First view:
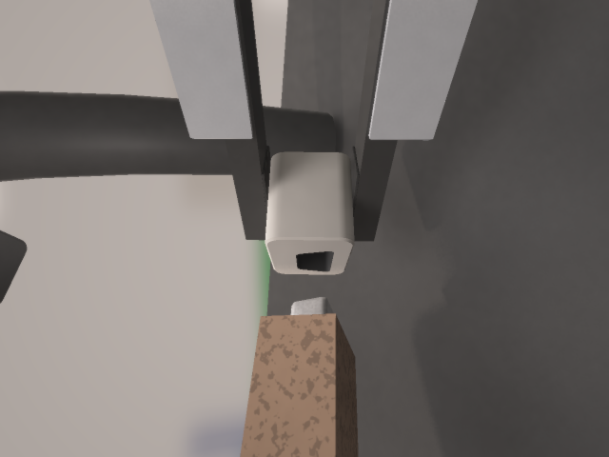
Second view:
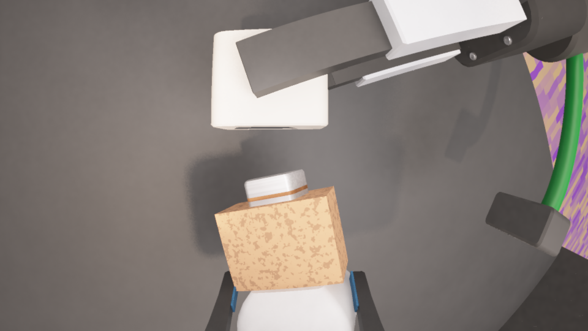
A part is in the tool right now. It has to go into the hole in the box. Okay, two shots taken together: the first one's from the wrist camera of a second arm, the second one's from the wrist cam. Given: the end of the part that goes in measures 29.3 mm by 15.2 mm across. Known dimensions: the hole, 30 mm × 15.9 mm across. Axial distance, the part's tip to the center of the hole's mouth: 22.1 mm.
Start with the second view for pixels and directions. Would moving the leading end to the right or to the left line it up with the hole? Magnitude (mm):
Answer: Left, 2.8 mm
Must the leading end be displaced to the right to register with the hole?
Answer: No
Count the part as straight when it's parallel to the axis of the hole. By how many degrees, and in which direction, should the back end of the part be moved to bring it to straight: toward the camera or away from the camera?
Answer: 3.6°, away from the camera
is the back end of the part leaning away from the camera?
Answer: no
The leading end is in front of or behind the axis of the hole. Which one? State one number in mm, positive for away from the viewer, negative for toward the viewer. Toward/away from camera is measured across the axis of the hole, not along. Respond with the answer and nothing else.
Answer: 0.3
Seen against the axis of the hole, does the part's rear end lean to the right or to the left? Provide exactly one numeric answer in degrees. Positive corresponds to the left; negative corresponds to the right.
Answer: -11.9
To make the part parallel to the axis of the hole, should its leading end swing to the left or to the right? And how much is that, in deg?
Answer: Right, 11.9°
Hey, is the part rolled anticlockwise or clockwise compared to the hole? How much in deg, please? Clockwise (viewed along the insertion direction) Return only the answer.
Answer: Anticlockwise, 14.1°
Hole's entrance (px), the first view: [314, 262]
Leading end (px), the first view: [315, 311]
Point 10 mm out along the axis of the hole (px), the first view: [314, 284]
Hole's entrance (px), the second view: [263, 127]
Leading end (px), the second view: [270, 176]
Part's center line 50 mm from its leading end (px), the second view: [293, 276]
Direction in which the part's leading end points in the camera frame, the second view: [-0.21, -0.98, -0.04]
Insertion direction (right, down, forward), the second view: [0.00, -1.00, -0.09]
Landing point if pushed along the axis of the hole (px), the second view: [270, 127]
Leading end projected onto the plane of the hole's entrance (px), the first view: [315, 260]
